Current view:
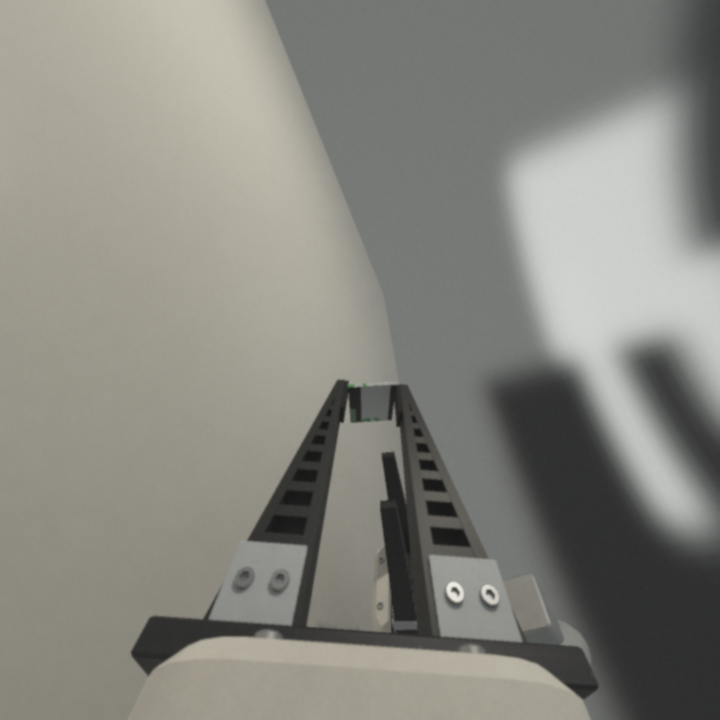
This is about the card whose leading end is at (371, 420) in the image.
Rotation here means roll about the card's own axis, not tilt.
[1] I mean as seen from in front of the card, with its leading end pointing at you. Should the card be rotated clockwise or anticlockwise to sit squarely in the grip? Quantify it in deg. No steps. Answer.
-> 8 degrees anticlockwise

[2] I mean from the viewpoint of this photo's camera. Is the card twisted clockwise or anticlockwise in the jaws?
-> Anticlockwise

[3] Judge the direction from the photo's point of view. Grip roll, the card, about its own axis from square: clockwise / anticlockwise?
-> Anticlockwise

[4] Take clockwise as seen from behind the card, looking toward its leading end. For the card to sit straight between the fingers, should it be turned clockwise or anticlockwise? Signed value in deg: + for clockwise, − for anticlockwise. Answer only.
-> 8
